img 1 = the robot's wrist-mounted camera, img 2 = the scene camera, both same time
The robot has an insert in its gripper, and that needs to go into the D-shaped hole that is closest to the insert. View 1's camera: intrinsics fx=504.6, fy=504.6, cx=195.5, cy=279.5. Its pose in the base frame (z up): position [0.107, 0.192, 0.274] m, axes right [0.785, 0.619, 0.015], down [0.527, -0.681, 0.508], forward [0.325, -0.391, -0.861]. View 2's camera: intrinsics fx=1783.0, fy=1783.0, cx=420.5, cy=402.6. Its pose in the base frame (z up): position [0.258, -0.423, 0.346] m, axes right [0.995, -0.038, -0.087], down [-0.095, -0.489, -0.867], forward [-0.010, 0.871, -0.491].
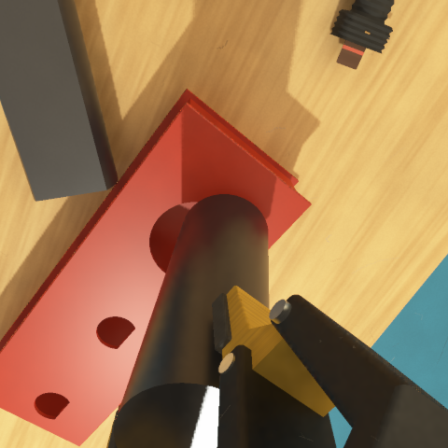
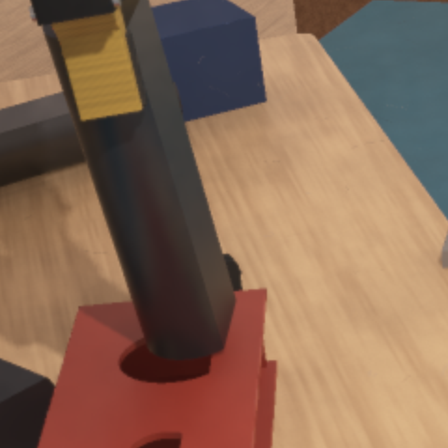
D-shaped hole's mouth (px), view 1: [194, 244]
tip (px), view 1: [224, 235]
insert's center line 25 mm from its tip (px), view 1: [220, 262]
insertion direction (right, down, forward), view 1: [-0.02, -0.51, 0.86]
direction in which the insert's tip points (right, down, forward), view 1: [0.12, -0.50, 0.86]
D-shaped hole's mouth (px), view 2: [177, 354]
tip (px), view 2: [199, 328]
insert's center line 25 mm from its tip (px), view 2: [180, 266]
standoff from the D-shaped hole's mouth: 2.7 mm
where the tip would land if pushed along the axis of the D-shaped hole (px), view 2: [201, 335]
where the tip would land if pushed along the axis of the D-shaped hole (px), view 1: [224, 232]

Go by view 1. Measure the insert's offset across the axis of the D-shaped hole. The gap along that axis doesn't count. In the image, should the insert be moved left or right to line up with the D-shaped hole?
Left

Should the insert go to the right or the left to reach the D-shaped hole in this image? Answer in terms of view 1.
The left

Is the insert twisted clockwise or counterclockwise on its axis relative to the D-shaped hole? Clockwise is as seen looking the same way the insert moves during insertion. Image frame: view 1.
clockwise

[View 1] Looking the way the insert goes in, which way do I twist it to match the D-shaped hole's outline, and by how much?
Counterclockwise, 6°

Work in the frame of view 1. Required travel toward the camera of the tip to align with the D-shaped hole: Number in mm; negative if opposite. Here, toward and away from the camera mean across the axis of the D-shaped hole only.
-4.3

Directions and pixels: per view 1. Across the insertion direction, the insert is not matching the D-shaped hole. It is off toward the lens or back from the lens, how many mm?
Toward the lens, 4.3 mm.

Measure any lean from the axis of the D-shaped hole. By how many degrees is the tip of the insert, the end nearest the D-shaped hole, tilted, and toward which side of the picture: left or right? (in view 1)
8° to the right

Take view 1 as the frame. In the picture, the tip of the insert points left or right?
right

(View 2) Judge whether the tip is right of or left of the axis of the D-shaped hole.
right

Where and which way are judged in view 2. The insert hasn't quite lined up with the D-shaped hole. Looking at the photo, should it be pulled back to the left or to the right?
It should be pulled back to the left.
